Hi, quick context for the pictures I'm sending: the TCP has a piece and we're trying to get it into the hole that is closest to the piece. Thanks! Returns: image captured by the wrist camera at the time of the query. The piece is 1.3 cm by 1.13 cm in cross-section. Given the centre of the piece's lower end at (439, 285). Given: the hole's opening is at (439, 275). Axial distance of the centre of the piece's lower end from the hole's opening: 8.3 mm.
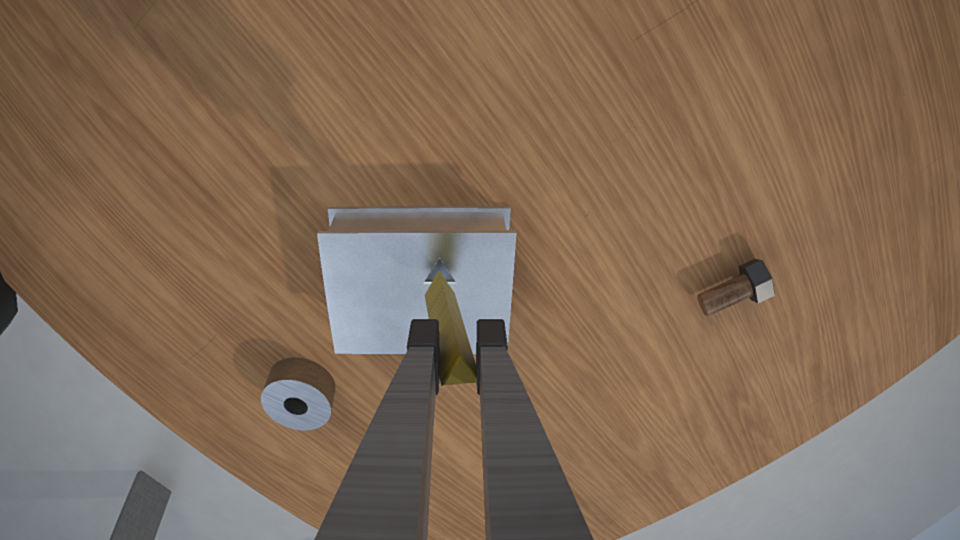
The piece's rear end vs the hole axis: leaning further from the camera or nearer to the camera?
nearer
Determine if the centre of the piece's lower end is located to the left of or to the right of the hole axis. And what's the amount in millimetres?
0 mm
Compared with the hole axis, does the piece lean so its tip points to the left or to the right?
left
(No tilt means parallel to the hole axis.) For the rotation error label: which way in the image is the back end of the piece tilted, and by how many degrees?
Right, 6°
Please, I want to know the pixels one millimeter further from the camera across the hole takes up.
1.9
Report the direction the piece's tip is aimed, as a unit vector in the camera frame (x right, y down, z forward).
[-0.17, -0.39, 0.90]
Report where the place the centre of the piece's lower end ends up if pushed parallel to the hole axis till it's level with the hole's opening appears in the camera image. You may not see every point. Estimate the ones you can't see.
(439, 275)
